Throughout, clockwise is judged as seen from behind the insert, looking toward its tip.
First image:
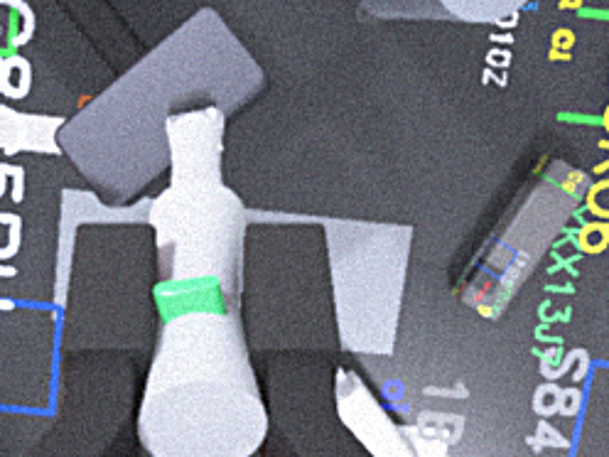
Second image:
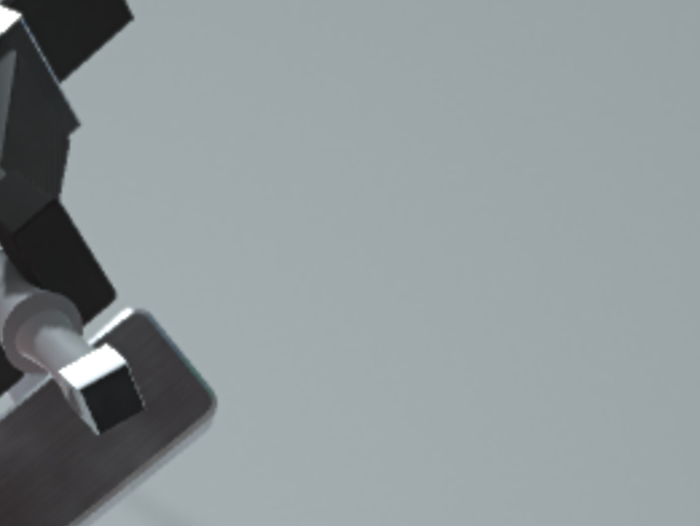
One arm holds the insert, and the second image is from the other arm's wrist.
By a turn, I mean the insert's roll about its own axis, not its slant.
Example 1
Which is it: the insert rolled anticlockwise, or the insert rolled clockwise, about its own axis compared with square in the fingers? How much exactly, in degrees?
Anticlockwise, 11°

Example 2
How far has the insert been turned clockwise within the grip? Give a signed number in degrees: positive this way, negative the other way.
-11
